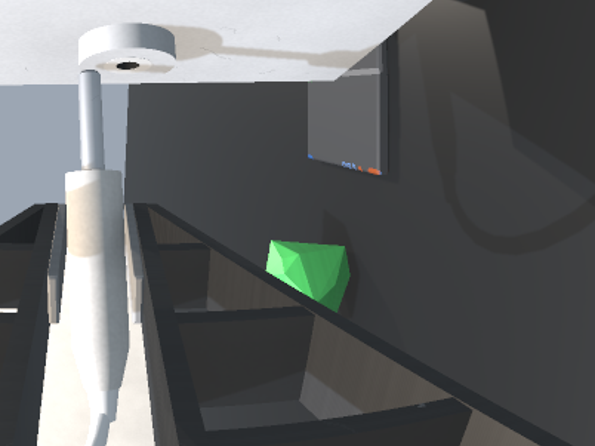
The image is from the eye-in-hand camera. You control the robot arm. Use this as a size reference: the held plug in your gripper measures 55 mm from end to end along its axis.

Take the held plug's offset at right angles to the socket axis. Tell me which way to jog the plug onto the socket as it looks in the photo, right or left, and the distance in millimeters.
Right, 6.9 millimeters
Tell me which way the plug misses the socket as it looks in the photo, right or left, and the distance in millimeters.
Left, 6.9 millimeters
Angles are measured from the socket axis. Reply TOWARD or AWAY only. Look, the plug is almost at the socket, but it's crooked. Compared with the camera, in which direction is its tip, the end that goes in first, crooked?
TOWARD
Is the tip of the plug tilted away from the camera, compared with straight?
No
